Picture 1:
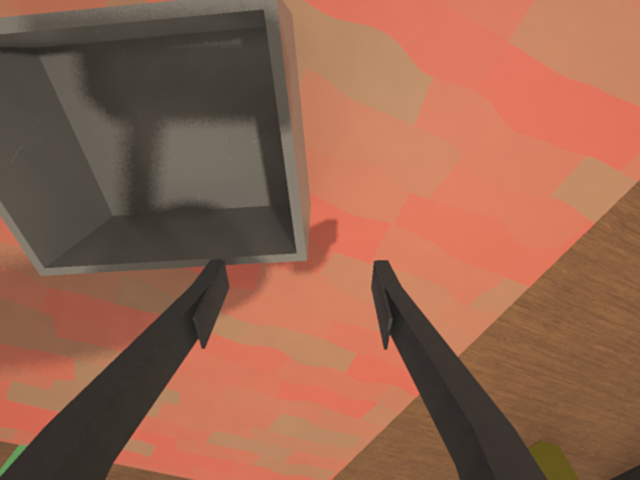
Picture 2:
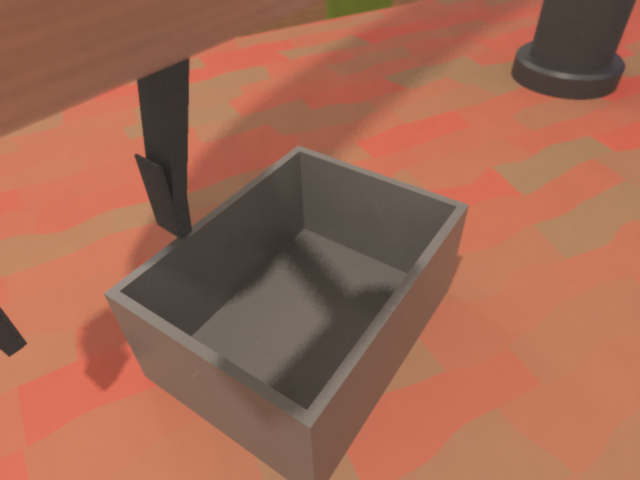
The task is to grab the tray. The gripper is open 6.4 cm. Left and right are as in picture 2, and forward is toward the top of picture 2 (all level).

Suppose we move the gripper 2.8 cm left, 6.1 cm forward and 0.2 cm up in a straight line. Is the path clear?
Yes.
